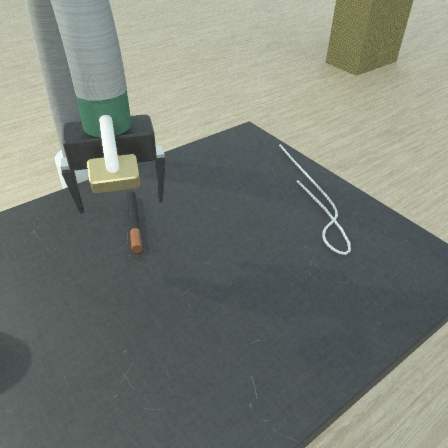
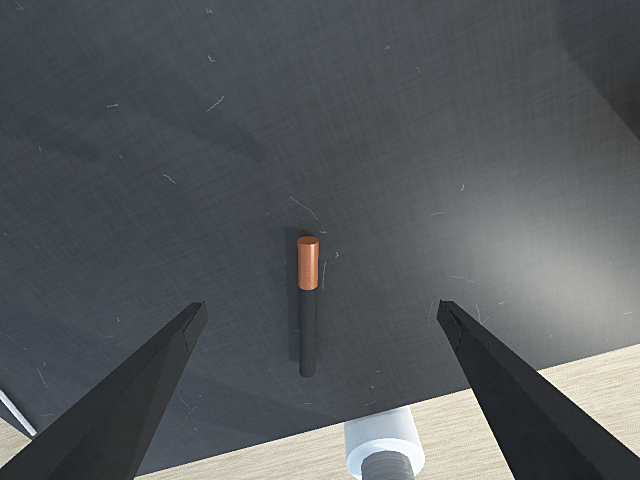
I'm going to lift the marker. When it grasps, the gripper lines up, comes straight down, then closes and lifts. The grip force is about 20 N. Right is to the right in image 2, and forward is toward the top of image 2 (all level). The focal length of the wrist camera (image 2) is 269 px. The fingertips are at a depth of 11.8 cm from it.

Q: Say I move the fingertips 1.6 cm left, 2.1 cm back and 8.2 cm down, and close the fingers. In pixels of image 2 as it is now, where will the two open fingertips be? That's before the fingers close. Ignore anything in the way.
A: (233, 262) and (368, 261)

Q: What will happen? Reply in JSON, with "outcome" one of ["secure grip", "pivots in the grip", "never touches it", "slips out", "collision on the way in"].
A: {"outcome": "never touches it"}

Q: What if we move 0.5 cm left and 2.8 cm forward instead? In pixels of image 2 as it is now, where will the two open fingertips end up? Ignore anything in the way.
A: (182, 252) and (438, 250)

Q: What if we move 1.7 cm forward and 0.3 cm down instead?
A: (202, 273) and (442, 272)

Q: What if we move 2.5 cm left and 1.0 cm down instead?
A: (163, 296) and (377, 294)
